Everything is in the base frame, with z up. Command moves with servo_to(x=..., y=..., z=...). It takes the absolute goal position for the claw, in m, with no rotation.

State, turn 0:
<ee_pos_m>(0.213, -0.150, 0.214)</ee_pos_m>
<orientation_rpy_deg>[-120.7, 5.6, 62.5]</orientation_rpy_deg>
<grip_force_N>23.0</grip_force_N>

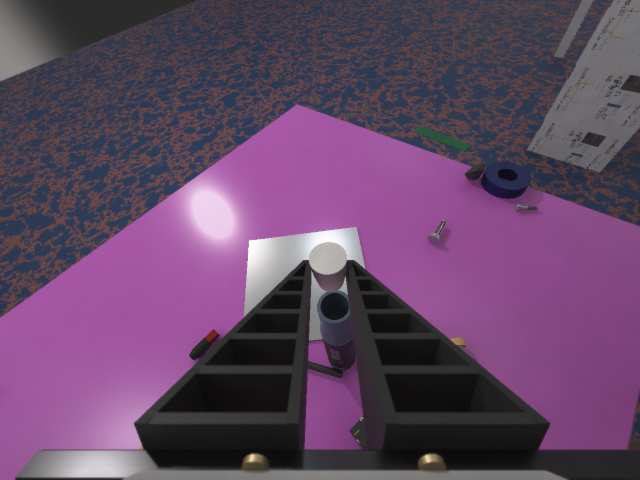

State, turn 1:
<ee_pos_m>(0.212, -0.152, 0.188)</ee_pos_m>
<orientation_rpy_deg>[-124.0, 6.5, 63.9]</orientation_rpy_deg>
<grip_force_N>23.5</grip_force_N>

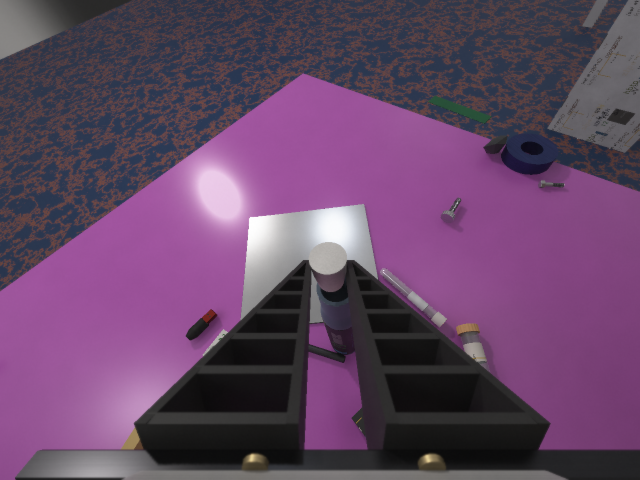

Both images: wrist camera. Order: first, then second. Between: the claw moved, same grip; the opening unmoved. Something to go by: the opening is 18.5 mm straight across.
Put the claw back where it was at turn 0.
servo_to(x=0.213, y=-0.150, z=0.214)
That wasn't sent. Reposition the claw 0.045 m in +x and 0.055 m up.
servo_to(x=0.257, y=-0.152, z=0.243)
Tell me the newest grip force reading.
23.5 N
